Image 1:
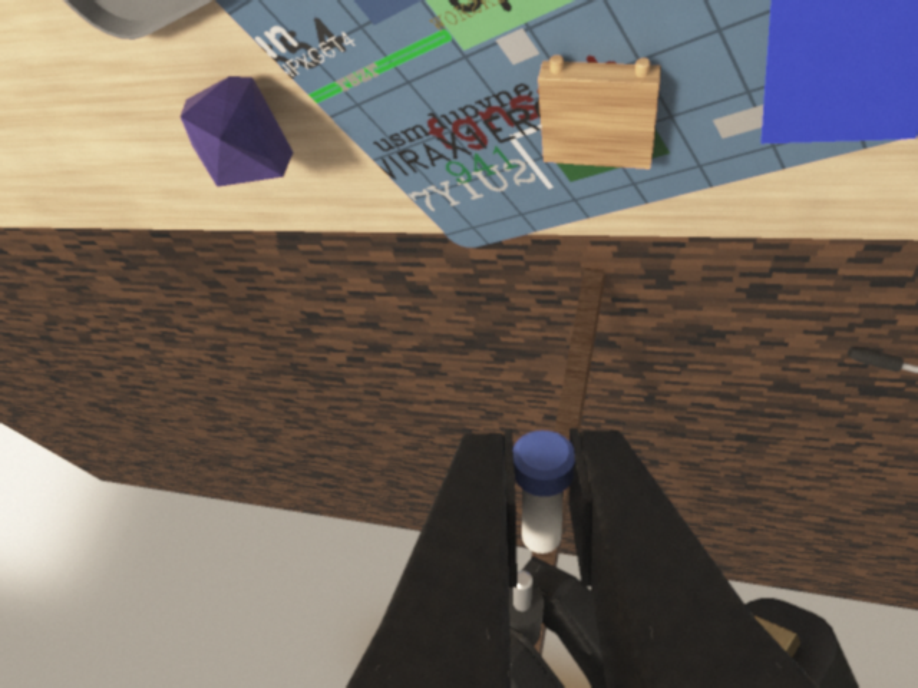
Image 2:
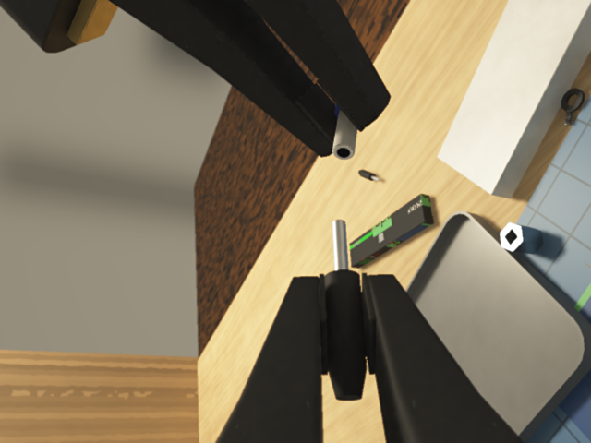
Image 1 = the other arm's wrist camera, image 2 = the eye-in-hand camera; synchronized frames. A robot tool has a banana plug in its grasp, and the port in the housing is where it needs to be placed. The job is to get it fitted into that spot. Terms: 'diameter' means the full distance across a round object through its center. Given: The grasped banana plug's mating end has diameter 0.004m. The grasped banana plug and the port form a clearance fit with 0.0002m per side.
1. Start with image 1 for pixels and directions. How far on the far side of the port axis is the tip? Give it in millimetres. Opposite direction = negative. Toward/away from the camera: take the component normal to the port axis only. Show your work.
Image 1: tip at (522,579), port at (541,537)
Image 2: tip at (339,221), port at (343,152)
Let g be the gap along the axis, d the offset away from image 1's camera, and s the offset to the right in image 1
s ≈ -3.6 mm
In image 1 it looks 8.8 mm out along the axis: 0.53 g - 0.85 d - 0.02 s = 8.8
In image 2 it looks 20.2 mm out along the axis: 0.68 g + 0.4 d - 0.61 s = 20.2
Solving: g = 23.8 mm, d = 4.6 mm
Answer: 4.6
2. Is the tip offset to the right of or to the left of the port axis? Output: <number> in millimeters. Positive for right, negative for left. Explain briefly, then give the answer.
Tip at (522,579), port at (541,537)
Gap along the axis ≈ 23.7 mm
Pushed straight in, it lands at (522,515)
Its miss has a component of 19.5 px left
Scale that way ≈ 5.39 px/mm
Offset = 19.5 / 5.39 = 3.6 mm
Answer: -3.6
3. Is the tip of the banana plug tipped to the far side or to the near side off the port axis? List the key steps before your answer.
Tip at (522,579)
30 mm back along its center line: (521,616)
If it were straight, that would be at (523,642)
The difference has a component of 24.8 px to the far side
At about 4.01 px/mm, that's 24.8 / 4.01 = 6.2 mm
Its back end leans asin(6.2 / 30) = 12° that way, so its tip points to the near side
Answer: near side
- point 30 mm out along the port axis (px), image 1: (539,613)
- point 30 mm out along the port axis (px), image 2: (332,226)
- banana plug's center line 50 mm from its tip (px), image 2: (348,397)
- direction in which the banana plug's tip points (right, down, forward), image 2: [0.00, -0.86, 0.52]
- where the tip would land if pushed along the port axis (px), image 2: (346,165)
